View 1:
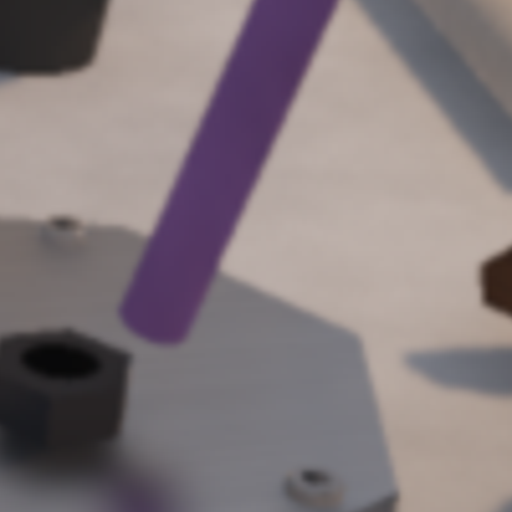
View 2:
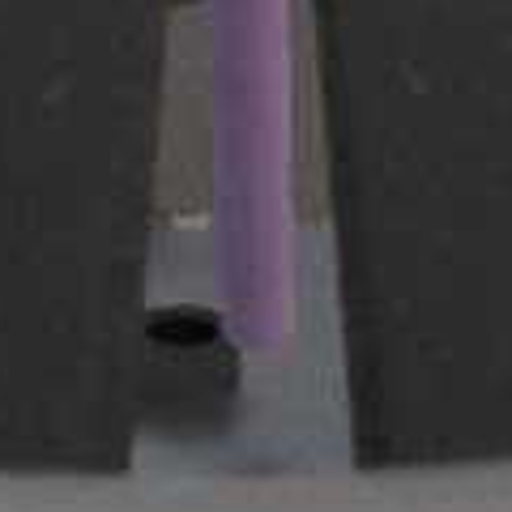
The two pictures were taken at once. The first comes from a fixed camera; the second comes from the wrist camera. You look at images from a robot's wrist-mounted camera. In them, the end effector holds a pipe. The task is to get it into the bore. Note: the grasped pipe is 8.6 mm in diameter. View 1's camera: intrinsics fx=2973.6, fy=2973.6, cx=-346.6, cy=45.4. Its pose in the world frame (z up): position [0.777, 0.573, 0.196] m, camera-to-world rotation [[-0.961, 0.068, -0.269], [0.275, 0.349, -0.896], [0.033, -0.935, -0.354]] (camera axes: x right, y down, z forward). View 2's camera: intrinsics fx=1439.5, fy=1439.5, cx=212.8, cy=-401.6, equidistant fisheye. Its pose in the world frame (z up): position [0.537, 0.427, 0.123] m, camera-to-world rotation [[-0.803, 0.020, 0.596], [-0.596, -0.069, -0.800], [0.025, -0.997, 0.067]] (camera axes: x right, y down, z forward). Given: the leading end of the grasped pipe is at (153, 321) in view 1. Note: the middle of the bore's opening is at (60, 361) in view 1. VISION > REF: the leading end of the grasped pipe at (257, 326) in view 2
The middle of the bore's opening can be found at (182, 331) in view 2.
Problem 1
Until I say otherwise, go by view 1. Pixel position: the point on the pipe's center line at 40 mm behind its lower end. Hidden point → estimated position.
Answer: (275, 46)
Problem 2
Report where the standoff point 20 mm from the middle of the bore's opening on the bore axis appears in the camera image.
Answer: (74, 203)
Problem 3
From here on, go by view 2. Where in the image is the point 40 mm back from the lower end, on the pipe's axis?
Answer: (249, 58)
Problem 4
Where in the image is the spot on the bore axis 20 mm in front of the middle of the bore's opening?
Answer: (185, 188)
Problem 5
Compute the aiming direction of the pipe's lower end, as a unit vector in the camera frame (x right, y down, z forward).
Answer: [0.04, 0.97, 0.24]
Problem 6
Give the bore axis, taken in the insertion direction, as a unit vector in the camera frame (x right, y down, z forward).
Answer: [-0.02, 1.00, -0.07]
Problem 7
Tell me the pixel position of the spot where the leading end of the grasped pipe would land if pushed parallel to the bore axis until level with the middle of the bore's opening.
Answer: (256, 355)
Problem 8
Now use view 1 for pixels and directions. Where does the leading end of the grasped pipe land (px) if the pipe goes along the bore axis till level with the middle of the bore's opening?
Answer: (150, 352)
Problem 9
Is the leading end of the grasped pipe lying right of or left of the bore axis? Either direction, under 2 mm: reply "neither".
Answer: right
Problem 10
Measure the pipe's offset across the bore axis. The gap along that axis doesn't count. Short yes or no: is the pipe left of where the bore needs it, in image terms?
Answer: No
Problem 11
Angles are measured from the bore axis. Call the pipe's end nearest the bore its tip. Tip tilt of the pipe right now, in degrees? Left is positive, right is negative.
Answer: +14°
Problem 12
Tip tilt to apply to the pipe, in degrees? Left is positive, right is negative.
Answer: -14°
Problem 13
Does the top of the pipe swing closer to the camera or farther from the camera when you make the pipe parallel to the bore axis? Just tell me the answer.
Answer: farther
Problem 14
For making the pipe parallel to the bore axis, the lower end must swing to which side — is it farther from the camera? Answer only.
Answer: no
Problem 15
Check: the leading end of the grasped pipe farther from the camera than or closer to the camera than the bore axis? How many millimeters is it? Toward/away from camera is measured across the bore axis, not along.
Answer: farther, 5 mm
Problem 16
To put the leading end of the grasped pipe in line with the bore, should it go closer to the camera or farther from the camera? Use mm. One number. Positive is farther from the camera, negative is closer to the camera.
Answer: -5
